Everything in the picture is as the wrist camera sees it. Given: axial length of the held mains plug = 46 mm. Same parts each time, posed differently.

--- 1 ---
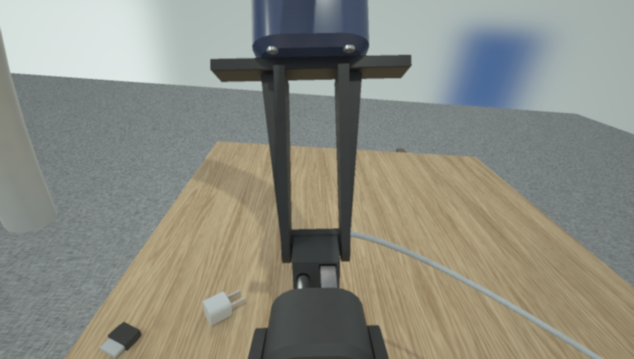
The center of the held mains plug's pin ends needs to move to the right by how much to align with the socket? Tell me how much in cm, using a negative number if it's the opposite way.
0.00

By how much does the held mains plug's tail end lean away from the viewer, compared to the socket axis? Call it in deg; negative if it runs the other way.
0

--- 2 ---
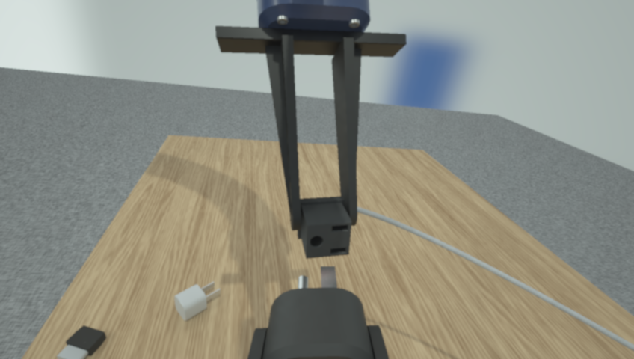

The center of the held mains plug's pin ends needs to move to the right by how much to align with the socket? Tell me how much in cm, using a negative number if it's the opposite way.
1.07

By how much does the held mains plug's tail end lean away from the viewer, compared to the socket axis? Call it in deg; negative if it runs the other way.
-3
